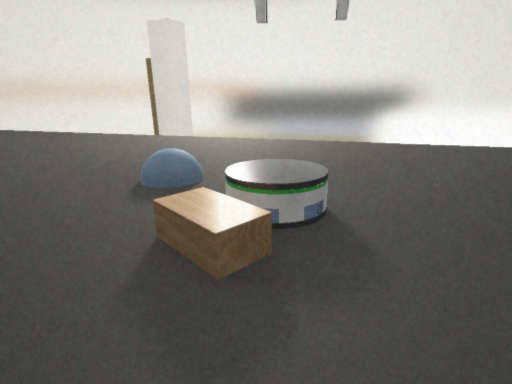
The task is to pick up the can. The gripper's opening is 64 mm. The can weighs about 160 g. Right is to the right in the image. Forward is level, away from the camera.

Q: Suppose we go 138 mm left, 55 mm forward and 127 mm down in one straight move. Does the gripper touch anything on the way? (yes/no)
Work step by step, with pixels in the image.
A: Path of the gripper's tip: (300, 20) to (182, 146)
Height above the table: 161 mm to 34 mm
Nothing is in the way.
Answer: no
